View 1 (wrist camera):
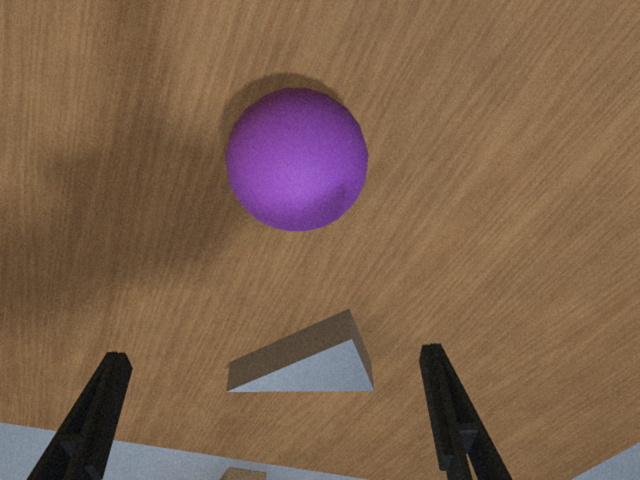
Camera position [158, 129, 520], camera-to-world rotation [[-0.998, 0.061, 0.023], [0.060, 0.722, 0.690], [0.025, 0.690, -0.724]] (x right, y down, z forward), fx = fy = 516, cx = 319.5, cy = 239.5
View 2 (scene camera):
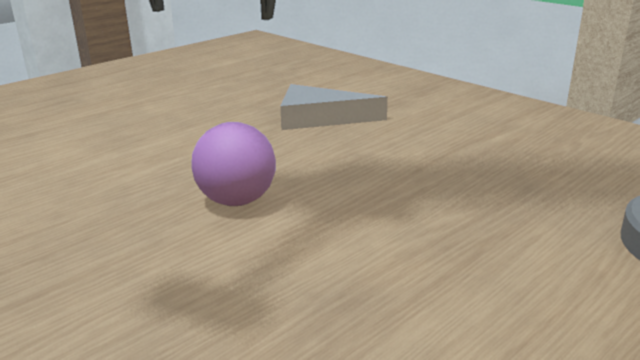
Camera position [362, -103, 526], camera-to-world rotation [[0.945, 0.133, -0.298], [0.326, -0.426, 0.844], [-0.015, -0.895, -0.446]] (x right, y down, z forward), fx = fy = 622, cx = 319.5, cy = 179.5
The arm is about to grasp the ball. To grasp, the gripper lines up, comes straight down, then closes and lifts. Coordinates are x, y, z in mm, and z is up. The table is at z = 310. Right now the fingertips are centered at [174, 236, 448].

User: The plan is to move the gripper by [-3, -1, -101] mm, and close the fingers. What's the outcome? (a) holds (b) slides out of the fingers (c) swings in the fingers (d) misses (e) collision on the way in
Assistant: b
